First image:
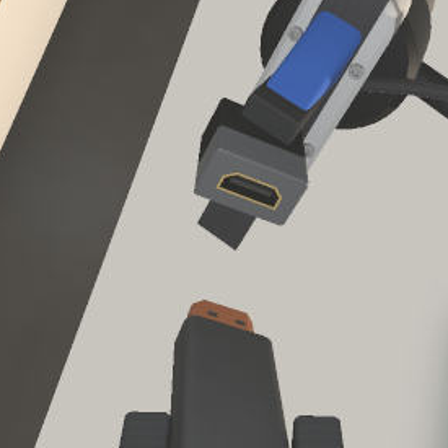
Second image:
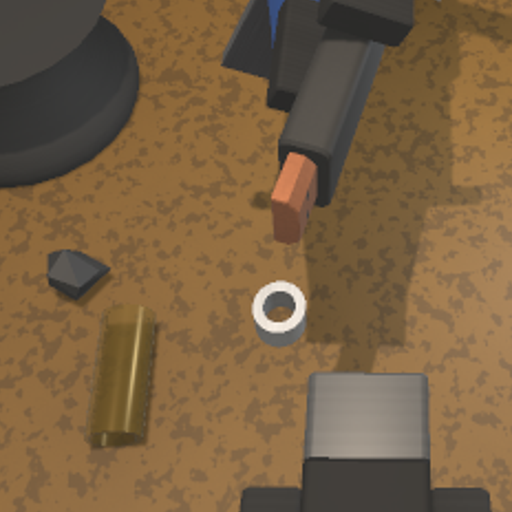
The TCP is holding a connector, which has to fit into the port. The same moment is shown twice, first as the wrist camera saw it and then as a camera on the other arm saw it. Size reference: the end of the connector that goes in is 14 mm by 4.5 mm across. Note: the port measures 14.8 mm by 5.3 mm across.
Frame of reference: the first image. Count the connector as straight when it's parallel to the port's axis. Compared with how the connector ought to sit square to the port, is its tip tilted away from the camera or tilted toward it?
Away from the camera
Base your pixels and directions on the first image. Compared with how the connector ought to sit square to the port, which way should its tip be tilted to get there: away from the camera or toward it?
Toward it
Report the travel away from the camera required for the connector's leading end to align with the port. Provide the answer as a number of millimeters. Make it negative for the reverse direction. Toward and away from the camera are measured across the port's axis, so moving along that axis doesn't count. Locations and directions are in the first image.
-12.3
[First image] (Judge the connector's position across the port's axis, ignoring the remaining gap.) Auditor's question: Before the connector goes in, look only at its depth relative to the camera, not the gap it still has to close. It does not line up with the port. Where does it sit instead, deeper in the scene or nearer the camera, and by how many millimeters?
Deeper in the scene, 12.3 mm
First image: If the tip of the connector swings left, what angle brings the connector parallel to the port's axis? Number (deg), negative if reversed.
-4.6
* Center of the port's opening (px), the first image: (251, 189)
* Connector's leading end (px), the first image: (221, 314)
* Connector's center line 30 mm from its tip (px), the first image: (228, 428)
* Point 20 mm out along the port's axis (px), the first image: (250, 249)
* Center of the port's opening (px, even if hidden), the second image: (368, 400)
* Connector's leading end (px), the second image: (285, 224)
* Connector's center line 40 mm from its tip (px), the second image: (356, 38)
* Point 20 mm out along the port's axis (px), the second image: (370, 263)
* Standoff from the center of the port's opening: 26.5 mm
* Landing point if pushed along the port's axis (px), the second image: (269, 400)
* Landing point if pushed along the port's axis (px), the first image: (227, 227)
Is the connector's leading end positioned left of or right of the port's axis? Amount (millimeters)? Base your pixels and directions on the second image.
Left, 13.5 mm
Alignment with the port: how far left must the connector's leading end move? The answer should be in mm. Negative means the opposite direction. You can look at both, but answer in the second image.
-13.5
